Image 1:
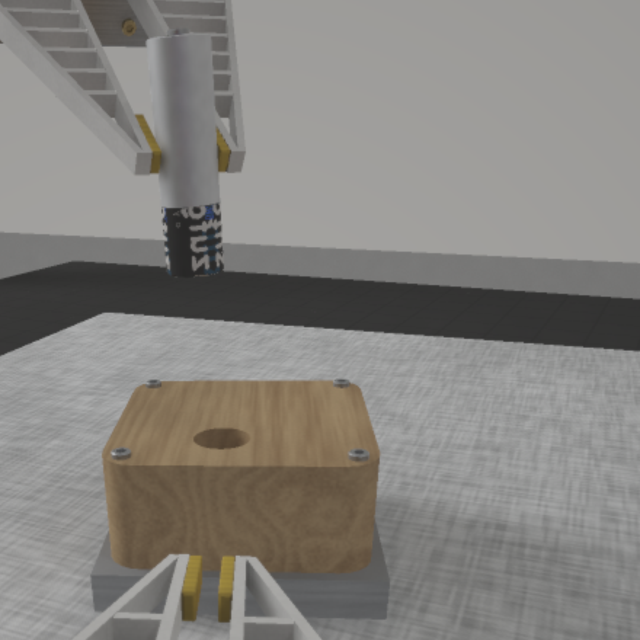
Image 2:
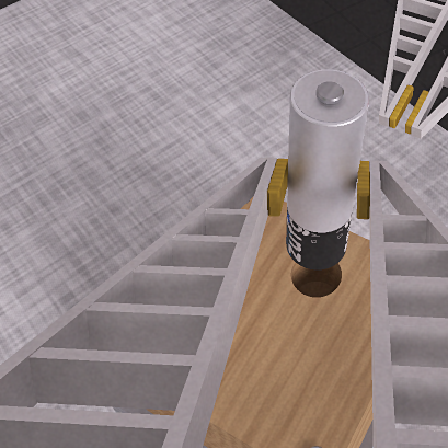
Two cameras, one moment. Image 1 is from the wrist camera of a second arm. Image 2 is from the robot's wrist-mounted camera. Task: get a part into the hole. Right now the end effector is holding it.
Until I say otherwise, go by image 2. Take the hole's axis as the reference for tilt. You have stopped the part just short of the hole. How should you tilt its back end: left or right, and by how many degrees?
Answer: Left, 3°

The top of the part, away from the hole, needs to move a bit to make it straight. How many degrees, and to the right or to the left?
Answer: 3° to the left

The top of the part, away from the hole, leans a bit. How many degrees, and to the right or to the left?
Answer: 3° to the right

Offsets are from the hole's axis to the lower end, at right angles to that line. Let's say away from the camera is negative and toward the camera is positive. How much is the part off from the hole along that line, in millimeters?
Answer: +14 mm
